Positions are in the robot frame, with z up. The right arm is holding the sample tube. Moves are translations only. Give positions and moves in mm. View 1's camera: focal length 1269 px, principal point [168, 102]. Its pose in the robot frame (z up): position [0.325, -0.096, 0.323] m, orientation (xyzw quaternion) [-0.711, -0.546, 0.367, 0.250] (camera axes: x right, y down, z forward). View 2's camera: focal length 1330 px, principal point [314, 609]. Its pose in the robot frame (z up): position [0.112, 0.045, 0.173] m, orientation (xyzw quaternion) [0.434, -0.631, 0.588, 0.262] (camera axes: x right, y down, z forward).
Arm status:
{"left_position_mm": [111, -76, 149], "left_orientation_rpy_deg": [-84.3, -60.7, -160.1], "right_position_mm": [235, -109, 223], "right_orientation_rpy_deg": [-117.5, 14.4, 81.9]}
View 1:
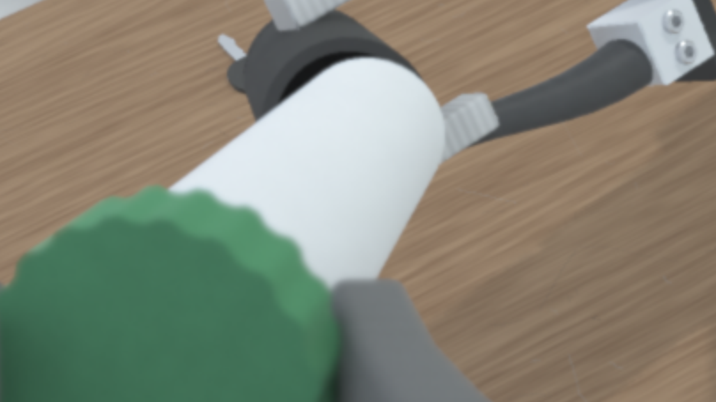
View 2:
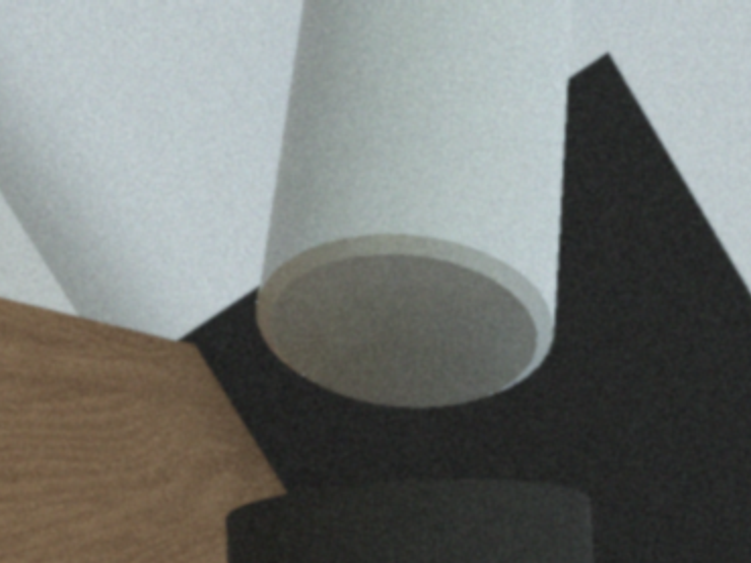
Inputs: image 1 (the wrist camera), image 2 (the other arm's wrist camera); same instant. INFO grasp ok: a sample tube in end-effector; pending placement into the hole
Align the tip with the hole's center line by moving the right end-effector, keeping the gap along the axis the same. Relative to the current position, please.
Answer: [0, -2, -1]

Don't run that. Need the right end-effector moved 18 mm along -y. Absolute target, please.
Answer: [235, -127, 223]

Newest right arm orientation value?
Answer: [-117.5, 14.4, 81.9]
